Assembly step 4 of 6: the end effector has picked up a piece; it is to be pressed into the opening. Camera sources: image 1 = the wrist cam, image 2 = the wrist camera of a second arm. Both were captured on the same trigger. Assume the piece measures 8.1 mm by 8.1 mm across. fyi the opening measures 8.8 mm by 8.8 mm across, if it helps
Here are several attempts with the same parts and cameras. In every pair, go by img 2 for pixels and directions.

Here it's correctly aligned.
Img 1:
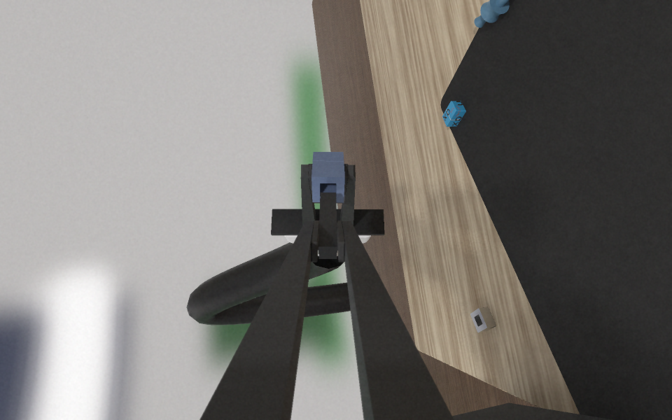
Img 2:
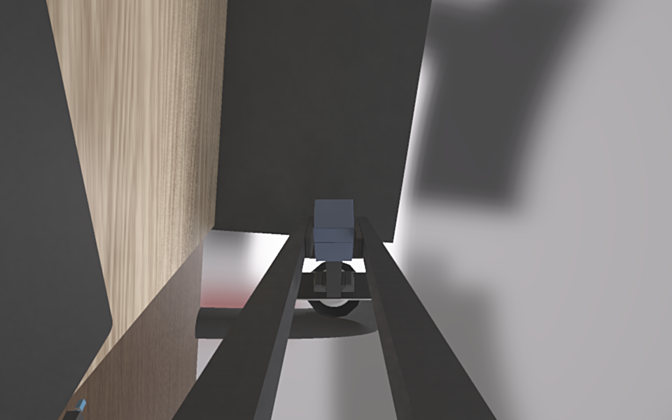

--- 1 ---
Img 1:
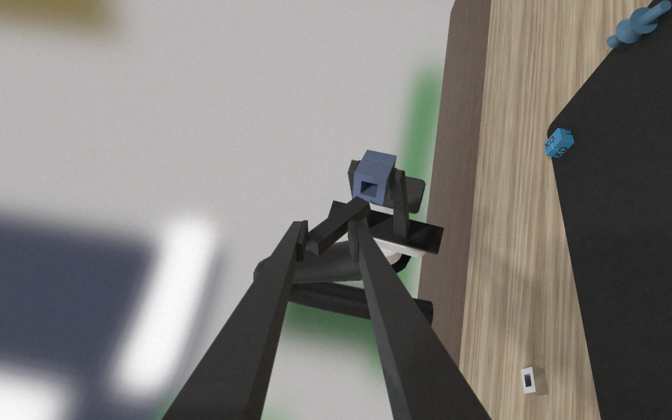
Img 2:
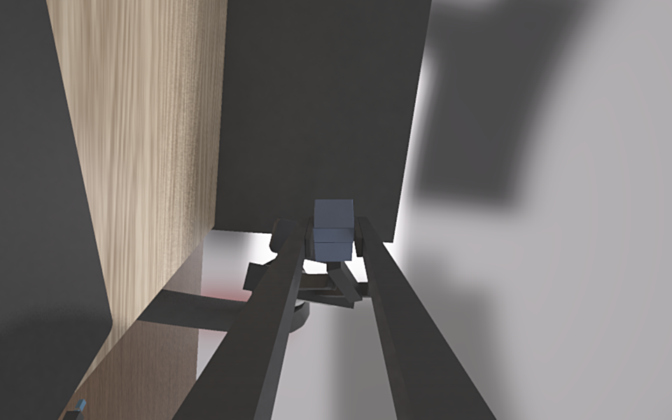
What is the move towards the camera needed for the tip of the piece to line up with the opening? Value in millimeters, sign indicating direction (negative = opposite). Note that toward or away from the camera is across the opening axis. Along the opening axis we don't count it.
-1.6

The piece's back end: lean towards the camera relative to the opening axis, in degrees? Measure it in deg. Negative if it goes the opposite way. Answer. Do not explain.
0

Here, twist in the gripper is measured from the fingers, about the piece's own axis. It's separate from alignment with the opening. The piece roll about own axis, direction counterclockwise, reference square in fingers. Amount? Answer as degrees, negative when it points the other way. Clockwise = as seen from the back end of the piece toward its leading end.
0

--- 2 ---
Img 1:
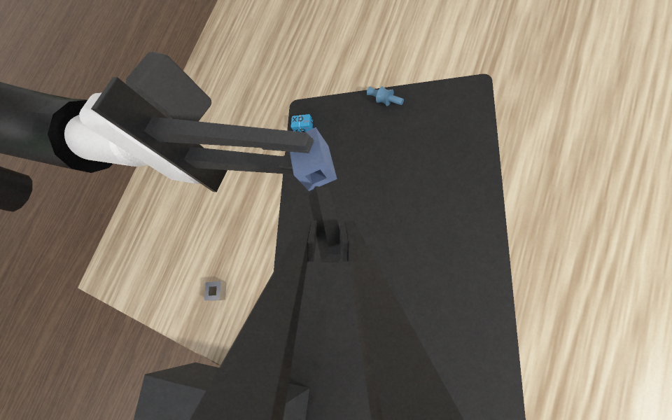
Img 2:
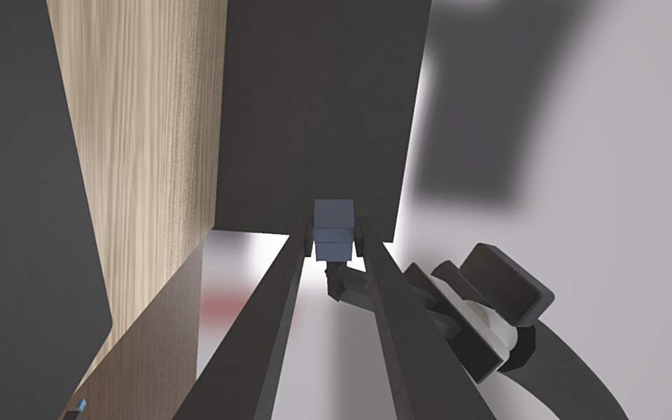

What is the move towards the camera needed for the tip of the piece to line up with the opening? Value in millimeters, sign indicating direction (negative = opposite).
0.3

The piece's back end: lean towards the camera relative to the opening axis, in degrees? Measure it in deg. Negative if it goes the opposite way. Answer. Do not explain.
0

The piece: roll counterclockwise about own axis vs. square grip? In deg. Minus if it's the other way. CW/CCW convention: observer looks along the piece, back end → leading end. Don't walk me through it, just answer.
-28

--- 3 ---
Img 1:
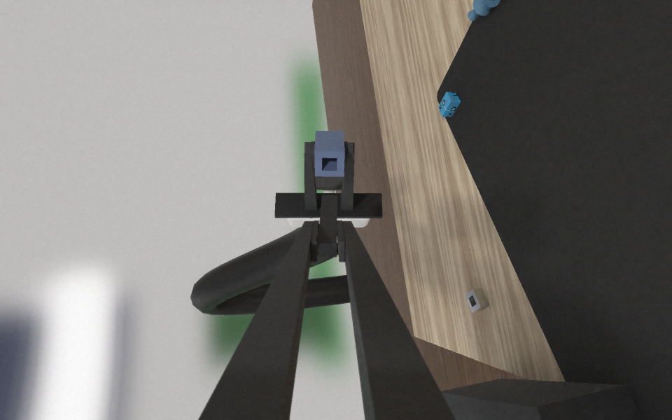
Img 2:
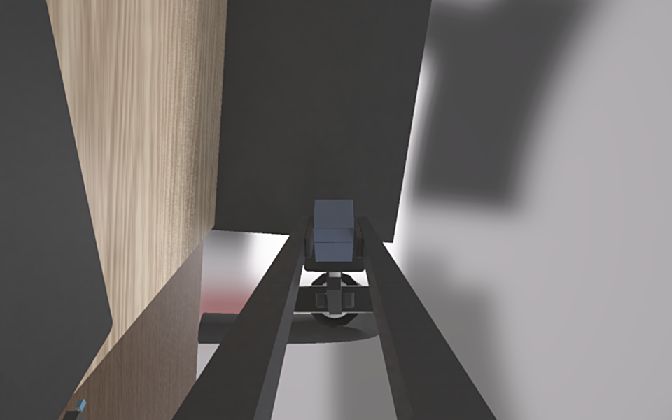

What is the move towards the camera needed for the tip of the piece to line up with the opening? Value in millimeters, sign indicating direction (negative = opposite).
-3.4

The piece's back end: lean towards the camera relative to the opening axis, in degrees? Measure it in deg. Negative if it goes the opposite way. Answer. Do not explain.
-5

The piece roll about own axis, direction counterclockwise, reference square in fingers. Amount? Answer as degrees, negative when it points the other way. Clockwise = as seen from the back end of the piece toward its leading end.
1

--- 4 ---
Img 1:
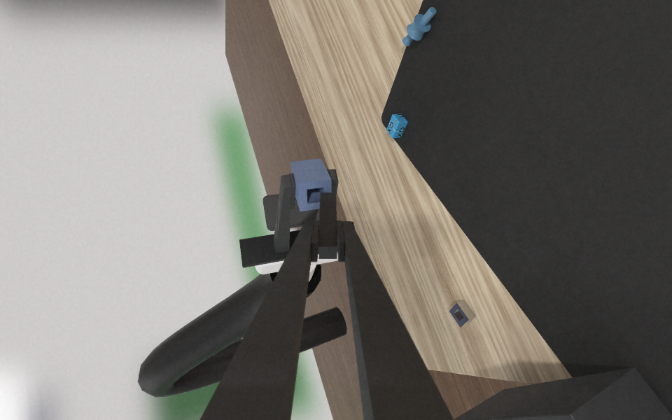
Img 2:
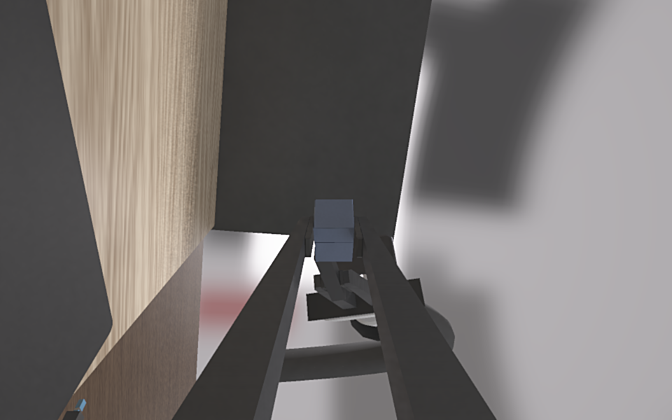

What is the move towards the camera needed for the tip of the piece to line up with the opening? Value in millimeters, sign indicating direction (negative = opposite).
-0.7

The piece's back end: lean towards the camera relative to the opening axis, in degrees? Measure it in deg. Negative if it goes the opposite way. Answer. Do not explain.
7

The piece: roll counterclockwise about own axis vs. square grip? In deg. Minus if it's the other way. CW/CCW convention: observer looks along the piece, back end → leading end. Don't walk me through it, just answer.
0

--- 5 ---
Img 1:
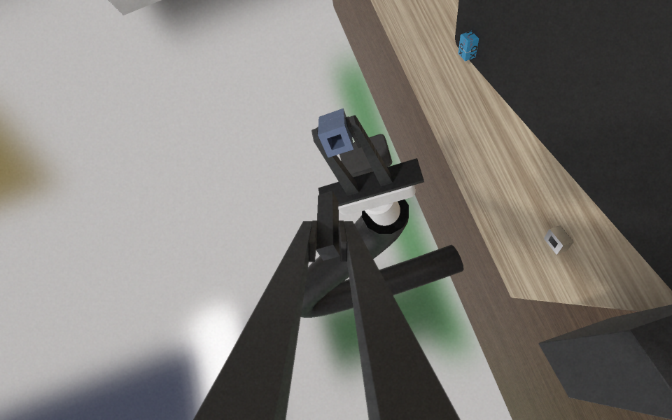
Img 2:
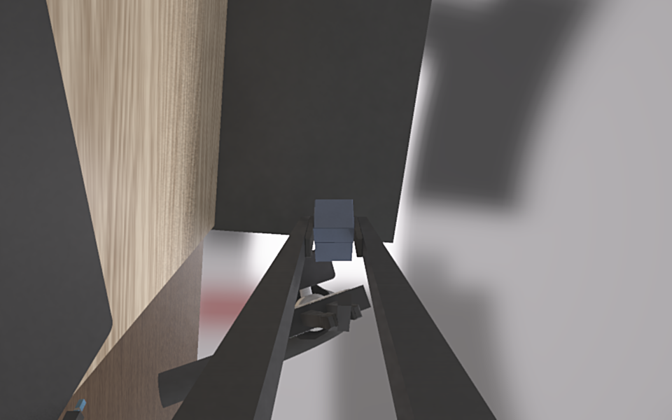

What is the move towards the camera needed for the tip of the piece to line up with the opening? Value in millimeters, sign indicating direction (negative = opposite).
-3.2

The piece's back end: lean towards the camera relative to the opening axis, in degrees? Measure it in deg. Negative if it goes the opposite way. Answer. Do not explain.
0

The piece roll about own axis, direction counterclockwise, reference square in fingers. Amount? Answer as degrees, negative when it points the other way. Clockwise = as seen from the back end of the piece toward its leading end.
23
